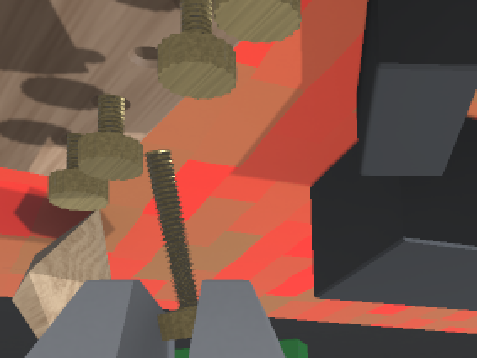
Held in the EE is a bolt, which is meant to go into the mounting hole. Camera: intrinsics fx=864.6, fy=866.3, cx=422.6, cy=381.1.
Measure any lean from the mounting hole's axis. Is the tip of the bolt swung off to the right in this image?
No.
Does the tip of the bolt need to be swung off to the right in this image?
Yes.
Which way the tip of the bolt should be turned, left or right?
It should be turned to the right.
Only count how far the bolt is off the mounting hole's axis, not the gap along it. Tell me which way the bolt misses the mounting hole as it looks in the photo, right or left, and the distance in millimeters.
Right, 0.8 millimeters
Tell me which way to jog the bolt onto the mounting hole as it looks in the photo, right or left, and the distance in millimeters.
Left, 0.8 millimeters
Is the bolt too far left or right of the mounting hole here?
right
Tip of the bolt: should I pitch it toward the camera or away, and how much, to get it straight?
Away, 15°
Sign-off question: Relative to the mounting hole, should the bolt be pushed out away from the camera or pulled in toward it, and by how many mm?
In toward the camera, 2.9 mm
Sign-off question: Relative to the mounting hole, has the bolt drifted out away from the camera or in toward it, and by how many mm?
Out away from the camera, 2.9 mm
